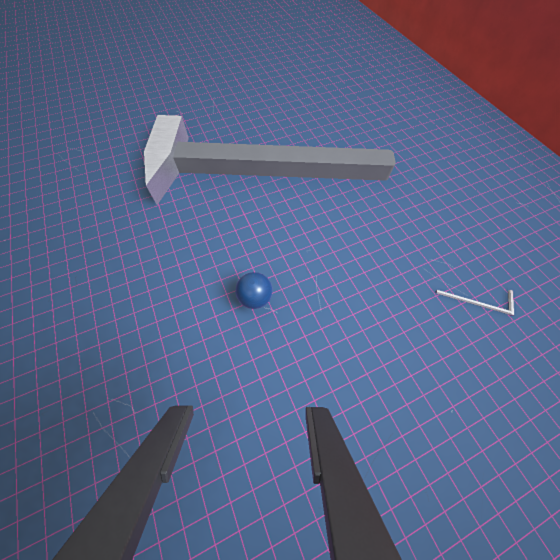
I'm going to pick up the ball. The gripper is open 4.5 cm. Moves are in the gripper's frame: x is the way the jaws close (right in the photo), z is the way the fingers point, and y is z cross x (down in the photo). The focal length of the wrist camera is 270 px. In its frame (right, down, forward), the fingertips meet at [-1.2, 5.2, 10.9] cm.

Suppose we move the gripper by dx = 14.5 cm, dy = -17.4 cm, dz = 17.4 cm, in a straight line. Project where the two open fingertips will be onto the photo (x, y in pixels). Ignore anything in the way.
[418, 74] and [473, 76]

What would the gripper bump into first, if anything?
Nothing
